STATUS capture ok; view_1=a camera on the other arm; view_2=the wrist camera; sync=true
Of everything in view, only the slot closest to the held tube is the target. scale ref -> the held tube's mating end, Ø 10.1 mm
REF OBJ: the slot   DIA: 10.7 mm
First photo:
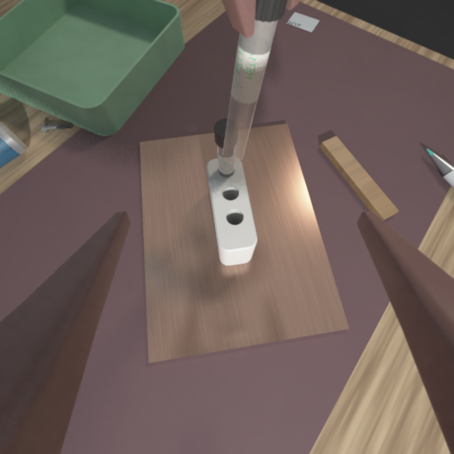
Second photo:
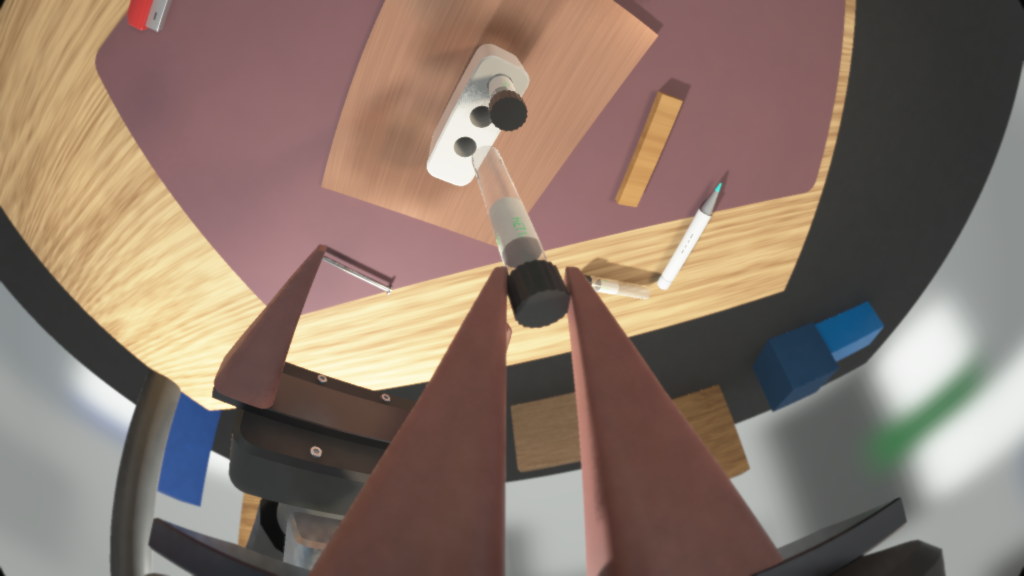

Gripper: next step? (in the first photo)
Swing the held tube's back end 6° left and 4° to the near side, pivoting on its tip. Shift the held tube 1 mm left and 1 mm to the far side. Then push it straight in.
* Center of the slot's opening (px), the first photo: (230, 192)
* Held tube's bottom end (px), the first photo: (232, 156)
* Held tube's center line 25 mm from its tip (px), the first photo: (240, 114)
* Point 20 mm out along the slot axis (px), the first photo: (230, 175)
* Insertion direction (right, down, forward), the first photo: [0.00, 0.36, 0.93]
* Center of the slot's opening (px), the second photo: (481, 116)
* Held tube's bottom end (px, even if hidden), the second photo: (485, 157)
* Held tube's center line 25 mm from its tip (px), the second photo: (499, 194)
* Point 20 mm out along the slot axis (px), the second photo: (483, 133)
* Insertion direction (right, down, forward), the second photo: [-0.10, -0.73, 0.68]
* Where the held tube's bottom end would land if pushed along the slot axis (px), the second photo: (481, 119)
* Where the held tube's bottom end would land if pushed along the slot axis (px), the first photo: (231, 194)

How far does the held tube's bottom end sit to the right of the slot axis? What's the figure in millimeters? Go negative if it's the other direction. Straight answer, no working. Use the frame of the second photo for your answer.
0
